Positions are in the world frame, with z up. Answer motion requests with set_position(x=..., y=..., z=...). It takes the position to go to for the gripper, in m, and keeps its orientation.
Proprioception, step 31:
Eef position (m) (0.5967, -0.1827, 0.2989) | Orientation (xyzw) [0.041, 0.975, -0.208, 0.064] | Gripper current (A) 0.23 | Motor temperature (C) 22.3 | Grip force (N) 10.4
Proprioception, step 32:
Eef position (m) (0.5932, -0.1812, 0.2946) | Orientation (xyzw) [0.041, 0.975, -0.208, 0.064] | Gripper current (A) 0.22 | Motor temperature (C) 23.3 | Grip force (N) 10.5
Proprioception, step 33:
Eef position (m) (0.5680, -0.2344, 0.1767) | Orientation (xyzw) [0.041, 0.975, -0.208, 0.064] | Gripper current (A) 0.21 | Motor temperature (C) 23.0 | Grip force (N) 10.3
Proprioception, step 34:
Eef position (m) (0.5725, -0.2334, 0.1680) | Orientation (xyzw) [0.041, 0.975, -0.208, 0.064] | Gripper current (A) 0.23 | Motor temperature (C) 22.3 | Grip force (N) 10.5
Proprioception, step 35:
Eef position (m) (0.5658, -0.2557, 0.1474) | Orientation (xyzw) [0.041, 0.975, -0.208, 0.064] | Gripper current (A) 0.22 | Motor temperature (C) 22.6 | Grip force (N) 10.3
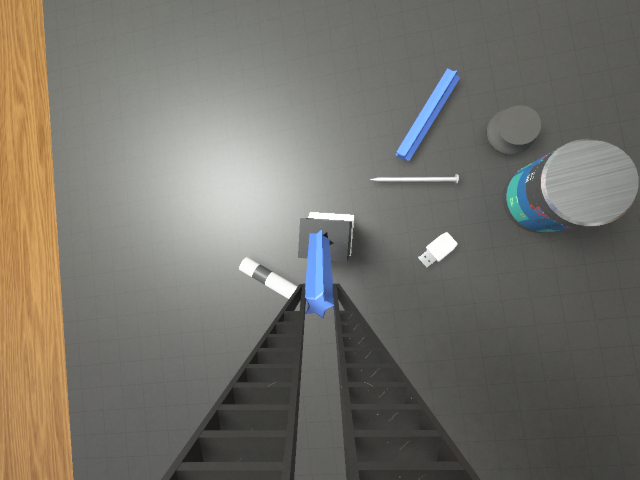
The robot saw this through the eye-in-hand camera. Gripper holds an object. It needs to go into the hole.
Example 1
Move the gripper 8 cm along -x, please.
set_position(x=0.4858, y=-0.2557, z=0.1474)
